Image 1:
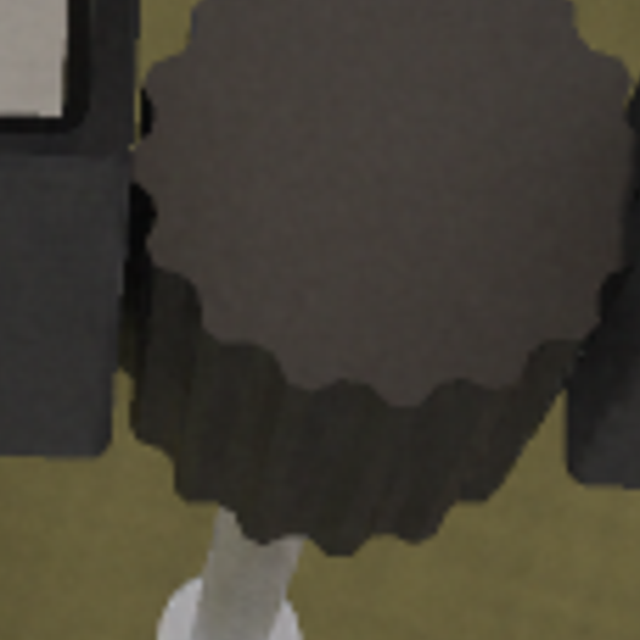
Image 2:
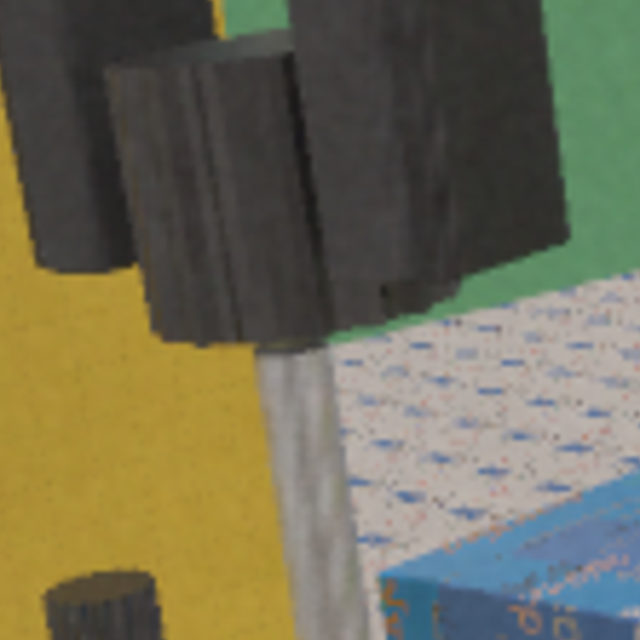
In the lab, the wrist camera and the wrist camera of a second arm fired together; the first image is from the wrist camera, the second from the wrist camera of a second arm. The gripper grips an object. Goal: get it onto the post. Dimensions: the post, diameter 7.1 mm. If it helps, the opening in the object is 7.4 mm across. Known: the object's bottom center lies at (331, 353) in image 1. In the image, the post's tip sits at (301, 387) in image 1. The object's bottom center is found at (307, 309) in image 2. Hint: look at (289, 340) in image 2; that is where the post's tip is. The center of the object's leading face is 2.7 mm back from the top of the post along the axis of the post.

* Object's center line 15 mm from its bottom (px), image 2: (280, 141)
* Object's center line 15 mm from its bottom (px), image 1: (367, 239)
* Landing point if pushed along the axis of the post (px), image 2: (311, 338)
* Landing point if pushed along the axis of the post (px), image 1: (325, 371)
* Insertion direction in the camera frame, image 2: [0.12, 0.94, 0.31]
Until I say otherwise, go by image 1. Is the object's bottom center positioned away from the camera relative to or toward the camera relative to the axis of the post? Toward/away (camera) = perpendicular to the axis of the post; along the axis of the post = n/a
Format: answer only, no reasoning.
Away
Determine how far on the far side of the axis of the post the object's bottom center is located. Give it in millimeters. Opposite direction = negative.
1.6
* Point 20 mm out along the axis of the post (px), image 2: (256, 116)
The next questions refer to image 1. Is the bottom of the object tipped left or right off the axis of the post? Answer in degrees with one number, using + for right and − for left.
0
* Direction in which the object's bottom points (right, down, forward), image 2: [0.14, 0.94, 0.32]
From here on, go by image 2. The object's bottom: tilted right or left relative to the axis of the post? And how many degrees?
Right, 1 deg
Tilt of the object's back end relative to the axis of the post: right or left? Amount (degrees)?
Left, 1 deg
